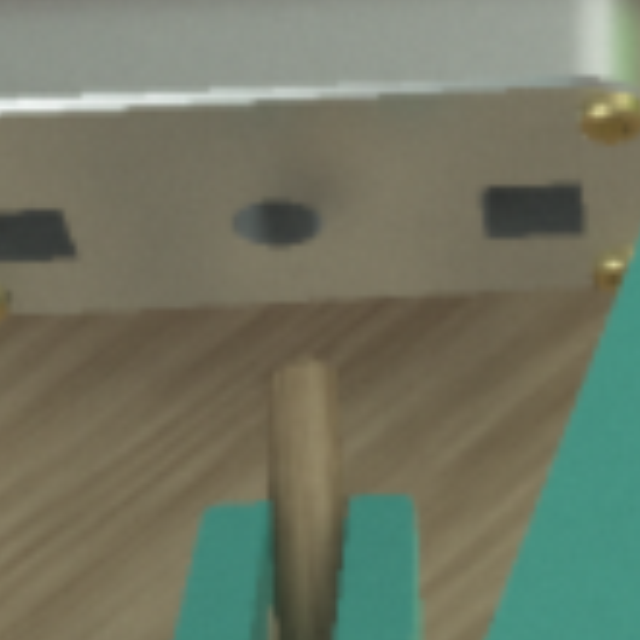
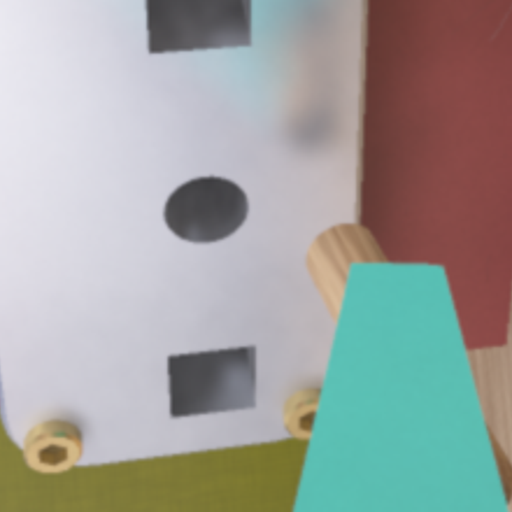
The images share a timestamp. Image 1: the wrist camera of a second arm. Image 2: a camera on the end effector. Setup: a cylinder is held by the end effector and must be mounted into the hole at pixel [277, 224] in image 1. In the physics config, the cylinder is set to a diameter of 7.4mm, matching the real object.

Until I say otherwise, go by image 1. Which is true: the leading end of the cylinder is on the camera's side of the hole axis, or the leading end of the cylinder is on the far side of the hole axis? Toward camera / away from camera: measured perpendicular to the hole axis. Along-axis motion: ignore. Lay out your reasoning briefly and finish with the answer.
Image 1: tip at (299, 368), hole at (277, 224)
Image 2: tip at (337, 248), hole at (206, 210)
Let g be the gap along the axis, d the offset away from image 1's camera, and s the offset to the right in image 1
s ≈ 3.2 mm
In image 1 it looks 14.2 mm out along the axis: 0.87 g + 0.49 d = 14.2
In image 2 it looks 12.5 mm across the axis (right is positive): 0.97 d + 0.23 s = 12.5
Solving: g = 9.5 mm, d = 12.1 mm
Answer: Far side
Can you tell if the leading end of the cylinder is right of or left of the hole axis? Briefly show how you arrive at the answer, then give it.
Tip at (299, 368), hole at (277, 224)
Gap along the axis ≈ 9.5 mm
Pushed straight in, it lands at (305, 283)
Its miss has a component of 31.5 px right
Scale that way ≈ 10.01 px/mm
Offset = 31.5 / 10.01 = 3.1 mm
Answer: Right
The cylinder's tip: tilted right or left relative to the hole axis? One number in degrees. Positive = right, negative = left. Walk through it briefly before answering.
Tip at (299, 368)
20 mm back along its center line: (310, 565)
If it were straight, that would be at (287, 556)
The difference has a component of 24.0 px right
At about 10.44 px/mm, that's 24.0 / 10.44 = 2.3 mm
Its back end leans asin(2.3 / 20) = 7° that way, so its tip points left
Answer: -7
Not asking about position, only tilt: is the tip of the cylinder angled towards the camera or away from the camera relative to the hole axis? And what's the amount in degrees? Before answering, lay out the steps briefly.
If it were straight, the cylinder would be seen about 63° from end-on
It's seen about 71° from end-on
Its back end leans 71 - 63 = 8° away from the camera, so its tip points towards the camera
Answer: 8° towards
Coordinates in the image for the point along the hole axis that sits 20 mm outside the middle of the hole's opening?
(264, 408)
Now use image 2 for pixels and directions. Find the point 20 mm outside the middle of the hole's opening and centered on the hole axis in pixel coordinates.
(225, 348)
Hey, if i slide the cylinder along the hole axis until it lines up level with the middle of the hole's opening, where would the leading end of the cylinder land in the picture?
(322, 189)
